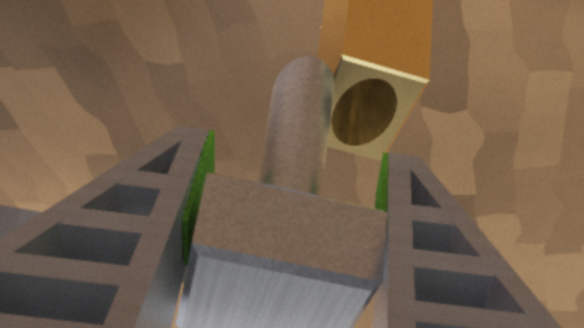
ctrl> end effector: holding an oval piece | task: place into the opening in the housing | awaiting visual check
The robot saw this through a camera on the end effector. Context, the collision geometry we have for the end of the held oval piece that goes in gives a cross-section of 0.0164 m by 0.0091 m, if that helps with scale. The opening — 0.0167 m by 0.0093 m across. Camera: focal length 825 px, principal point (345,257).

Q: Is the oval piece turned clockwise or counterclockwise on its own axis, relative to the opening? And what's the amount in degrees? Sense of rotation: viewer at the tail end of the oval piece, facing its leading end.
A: 2 deg counterclockwise

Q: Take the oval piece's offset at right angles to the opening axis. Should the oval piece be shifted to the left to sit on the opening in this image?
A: No

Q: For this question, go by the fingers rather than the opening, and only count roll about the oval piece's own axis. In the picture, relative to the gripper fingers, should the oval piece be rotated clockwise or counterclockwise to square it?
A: It should be rotated counterclockwise.

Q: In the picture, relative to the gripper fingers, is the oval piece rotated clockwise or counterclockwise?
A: It's rotated clockwise.

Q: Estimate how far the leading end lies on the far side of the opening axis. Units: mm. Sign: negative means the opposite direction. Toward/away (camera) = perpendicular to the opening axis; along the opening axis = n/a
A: -3.4

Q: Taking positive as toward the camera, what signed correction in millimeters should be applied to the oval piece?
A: -3.4 mm
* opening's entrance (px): (363,113)
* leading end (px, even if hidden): (303,91)
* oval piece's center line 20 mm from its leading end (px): (287,198)
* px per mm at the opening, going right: 6.4
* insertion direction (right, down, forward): [0.09, -0.85, 0.52]
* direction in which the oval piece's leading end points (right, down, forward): [0.08, -0.85, 0.52]
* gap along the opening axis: 0.2 mm
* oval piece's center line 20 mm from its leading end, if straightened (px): (287,198)
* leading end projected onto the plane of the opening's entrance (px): (303,90)
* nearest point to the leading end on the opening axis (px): (363,114)
